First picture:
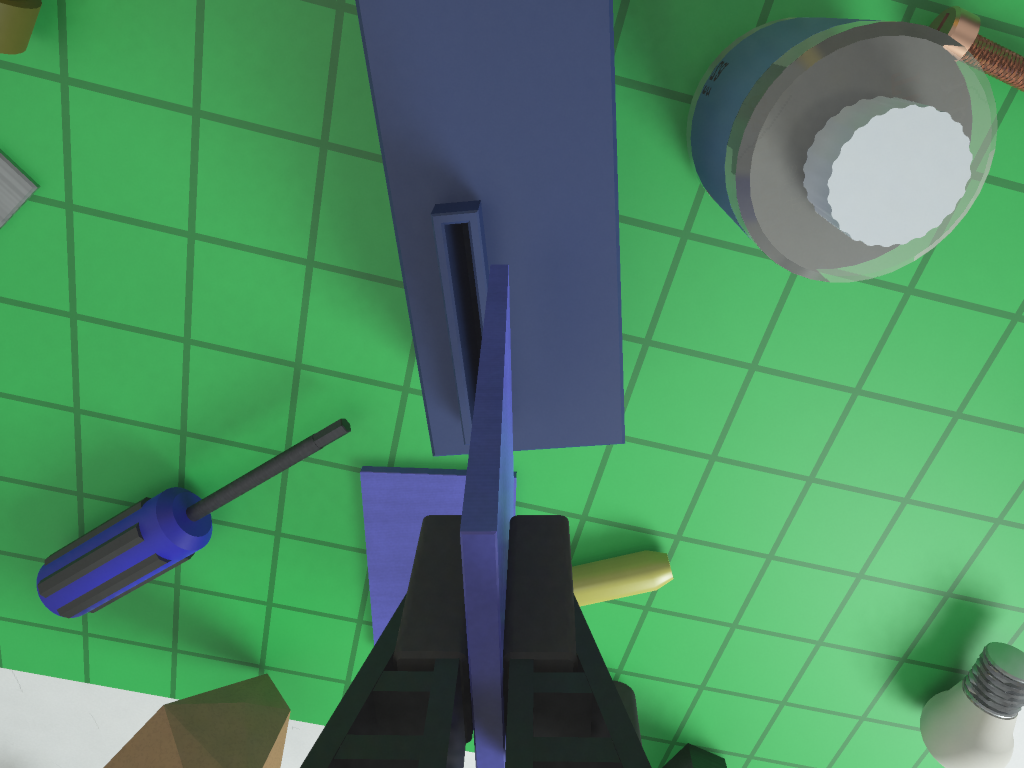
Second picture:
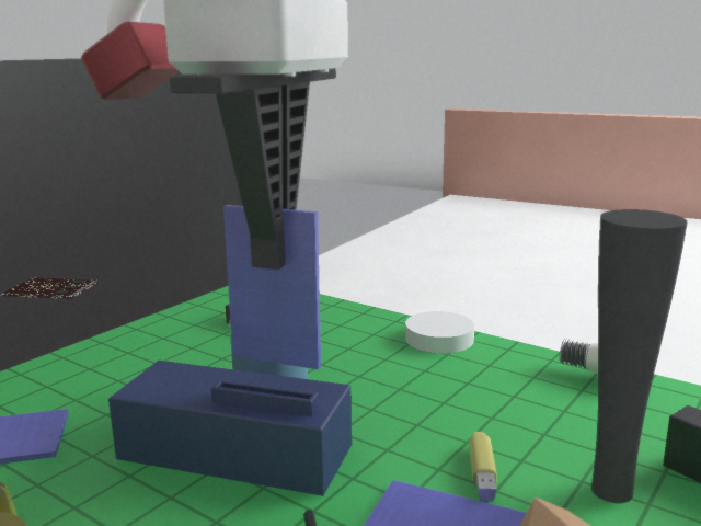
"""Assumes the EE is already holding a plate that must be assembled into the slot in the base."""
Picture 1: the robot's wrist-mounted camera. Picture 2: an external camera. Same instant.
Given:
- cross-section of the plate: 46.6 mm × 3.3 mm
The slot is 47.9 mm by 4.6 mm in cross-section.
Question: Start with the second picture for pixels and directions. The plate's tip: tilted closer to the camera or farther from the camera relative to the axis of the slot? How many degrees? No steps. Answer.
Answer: Closer, 1 degree

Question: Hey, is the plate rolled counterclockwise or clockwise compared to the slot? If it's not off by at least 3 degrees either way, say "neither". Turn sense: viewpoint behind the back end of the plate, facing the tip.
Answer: Clockwise

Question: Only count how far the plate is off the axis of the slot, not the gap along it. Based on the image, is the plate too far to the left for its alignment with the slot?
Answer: No

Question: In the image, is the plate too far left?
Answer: No

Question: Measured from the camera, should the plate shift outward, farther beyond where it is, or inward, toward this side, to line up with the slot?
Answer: Inward

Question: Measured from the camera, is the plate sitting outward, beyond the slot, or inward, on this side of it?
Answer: Outward

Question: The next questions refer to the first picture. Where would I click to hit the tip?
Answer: (502, 379)

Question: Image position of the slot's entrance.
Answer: (470, 337)

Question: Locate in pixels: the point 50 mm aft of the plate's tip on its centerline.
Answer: (495, 547)

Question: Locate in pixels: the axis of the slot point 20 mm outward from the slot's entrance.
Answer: (462, 381)

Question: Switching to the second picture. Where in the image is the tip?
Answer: (275, 361)

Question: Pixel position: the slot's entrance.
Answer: (264, 389)

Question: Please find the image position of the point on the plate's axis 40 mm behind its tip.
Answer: (272, 283)

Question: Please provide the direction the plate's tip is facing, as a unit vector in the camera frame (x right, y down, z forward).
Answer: [0.01, 0.96, 0.28]

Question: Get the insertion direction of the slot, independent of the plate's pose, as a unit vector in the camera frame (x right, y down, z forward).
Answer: [0.01, 0.96, 0.30]

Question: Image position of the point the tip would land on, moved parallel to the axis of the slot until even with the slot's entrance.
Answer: (277, 384)

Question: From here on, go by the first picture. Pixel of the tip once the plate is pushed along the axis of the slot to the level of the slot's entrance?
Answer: (504, 352)

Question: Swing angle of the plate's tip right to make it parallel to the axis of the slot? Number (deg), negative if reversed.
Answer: +1
